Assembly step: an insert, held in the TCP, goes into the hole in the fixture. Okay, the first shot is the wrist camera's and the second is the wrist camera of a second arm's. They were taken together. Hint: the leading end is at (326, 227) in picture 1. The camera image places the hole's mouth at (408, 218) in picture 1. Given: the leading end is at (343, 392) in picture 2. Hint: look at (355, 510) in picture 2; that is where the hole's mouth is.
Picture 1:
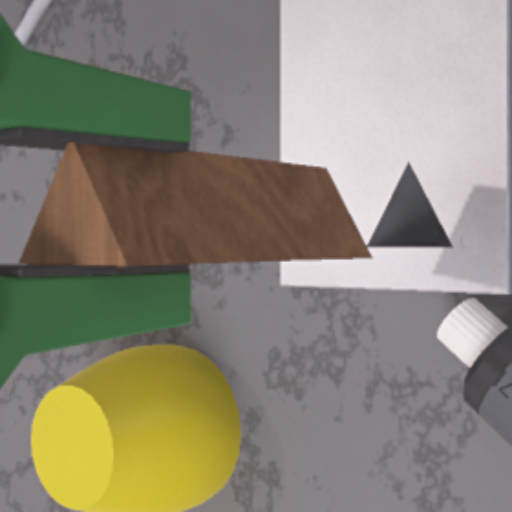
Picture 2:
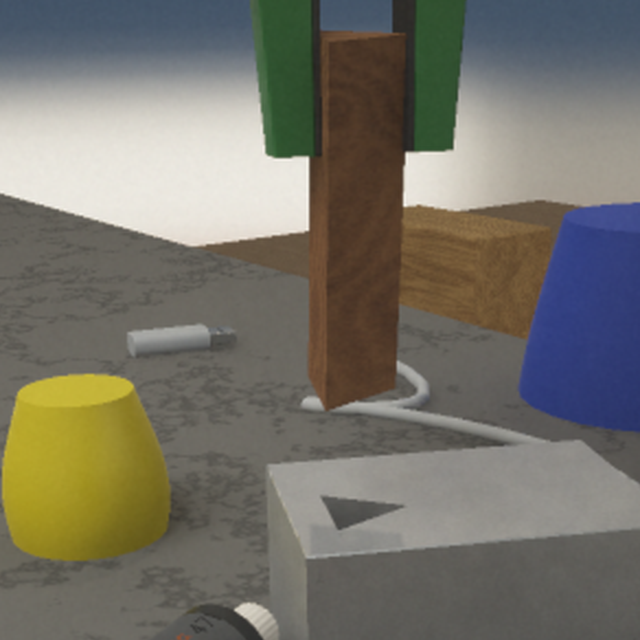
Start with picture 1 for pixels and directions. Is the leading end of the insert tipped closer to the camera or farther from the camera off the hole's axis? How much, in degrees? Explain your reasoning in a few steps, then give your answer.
If it were straight, the insert would be seen about 35° from end-on
It's seen about 30° from end-on
Its tail end leans 35 - 30 = 5° closer to the camera, so its leading end points farther from the camera
So: farther, 5°
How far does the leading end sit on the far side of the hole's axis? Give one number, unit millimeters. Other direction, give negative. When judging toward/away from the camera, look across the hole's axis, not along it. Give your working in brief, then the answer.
Picture 1: leading end at (326, 227), hole at (408, 218)
Picture 2: leading end at (343, 392), hole at (355, 510)
Let g be the gap along the axis, d the offset away from picture 1's camera, and s the offset downward in picture 1
s ≈ 2.1 mm
In picture 1 it looks 14.5 mm out along the axis: 0.5 g + 0.86 d - 0.01 s = 14.5
In picture 2 it looks 23.6 mm out along the axis: 0.93 g + 0.37 d - 0.07 s = 23.6
Solving: g = 24.5 mm, d = 2.7 mm
So: 2.7
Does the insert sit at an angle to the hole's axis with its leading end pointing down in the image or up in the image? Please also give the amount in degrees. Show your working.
Leading end at (326, 227)
50 mm back along its center line: (147, 223)
If it were straight, that would be at (123, 224)
The difference has a component of 1.8 px up in the image
At about 7.17 px/mm, that's 1.8 / 7.17 = 0.3 mm
Its tail end leans asin(0.3 / 50) = 0° that way
So: 0°
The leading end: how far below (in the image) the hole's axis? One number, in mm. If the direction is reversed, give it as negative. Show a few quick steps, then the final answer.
Leading end at (326, 227), hole at (408, 218)
Gap along the axis ≈ 24.7 mm
Pushed straight in, it lands at (397, 228)
Its miss has a component of 10.5 px down in the image
Scale that way ≈ 5.06 px/mm
Offset = 10.5 / 5.06 = 2.1 mm
So: 2.1
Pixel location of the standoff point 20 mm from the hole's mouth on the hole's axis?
(352, 216)
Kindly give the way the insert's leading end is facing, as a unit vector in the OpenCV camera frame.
[0.55, 0.00, 0.84]
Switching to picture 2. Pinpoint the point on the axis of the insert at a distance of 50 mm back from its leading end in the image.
(347, 127)
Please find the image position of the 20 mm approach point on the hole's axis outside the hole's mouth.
(355, 417)
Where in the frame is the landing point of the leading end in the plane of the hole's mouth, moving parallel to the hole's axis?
(343, 506)
